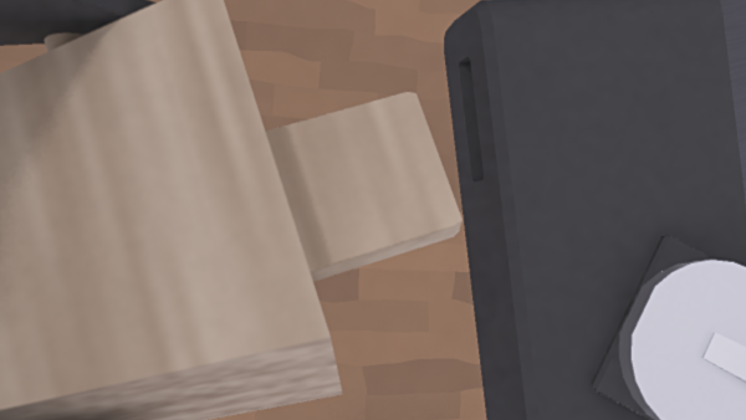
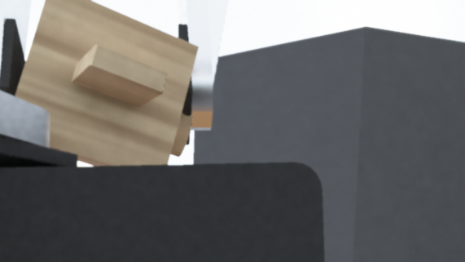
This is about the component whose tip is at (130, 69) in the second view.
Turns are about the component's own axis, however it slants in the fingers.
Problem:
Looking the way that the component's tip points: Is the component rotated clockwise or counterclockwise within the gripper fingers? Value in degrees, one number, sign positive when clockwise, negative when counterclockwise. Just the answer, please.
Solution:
-17.1
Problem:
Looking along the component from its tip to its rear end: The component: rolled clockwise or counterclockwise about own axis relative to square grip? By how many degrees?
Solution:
17.1° clockwise
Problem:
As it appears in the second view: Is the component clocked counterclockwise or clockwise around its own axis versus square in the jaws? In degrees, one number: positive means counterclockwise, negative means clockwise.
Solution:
-17.1
